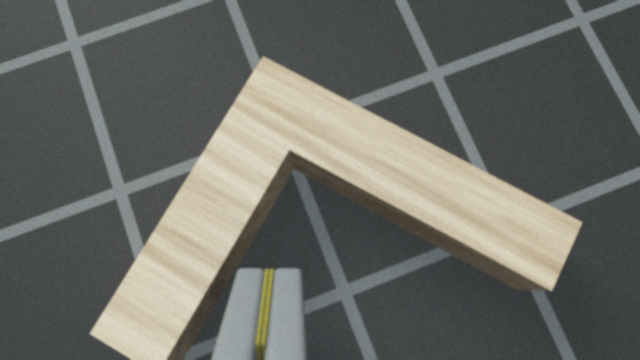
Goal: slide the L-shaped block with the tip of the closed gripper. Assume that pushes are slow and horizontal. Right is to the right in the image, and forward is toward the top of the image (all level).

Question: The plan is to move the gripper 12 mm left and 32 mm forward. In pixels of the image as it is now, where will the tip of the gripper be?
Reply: (219, 150)

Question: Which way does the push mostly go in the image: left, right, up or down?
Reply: up

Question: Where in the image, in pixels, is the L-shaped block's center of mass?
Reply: (318, 202)

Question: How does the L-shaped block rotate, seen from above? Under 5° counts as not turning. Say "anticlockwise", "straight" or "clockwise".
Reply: clockwise
